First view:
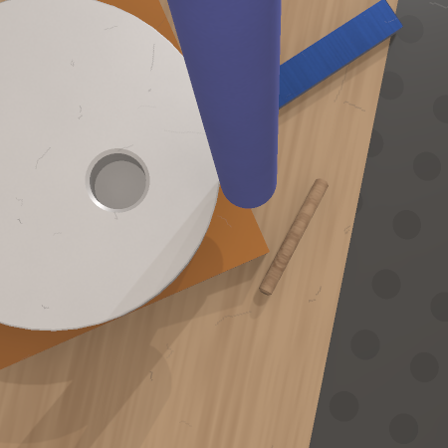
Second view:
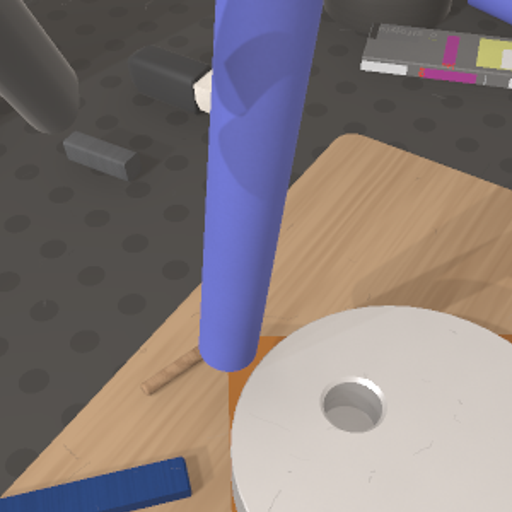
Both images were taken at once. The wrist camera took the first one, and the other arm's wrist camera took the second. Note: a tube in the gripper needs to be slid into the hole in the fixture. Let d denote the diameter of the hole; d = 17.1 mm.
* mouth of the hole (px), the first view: [117, 180]
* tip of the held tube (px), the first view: [248, 180]
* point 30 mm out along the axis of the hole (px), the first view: [107, 162]
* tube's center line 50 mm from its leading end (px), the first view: [241, 128]
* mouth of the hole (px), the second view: [353, 403]
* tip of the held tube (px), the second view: [228, 346]
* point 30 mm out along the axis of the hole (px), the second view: [370, 337]
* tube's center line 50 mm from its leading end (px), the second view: [242, 229]
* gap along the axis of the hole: 6.2 mm
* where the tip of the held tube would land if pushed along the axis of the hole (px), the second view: [228, 359]
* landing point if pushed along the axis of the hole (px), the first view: [246, 184]
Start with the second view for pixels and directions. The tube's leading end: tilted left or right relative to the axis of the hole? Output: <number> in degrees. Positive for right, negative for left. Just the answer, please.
-5
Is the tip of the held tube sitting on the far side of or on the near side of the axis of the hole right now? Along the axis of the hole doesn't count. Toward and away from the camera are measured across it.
far side
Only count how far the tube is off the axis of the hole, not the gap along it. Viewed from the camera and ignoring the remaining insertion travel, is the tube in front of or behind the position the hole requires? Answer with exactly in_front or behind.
behind
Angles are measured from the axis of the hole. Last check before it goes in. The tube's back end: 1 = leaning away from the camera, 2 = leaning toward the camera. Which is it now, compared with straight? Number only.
2
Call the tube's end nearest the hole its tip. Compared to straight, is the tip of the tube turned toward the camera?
No
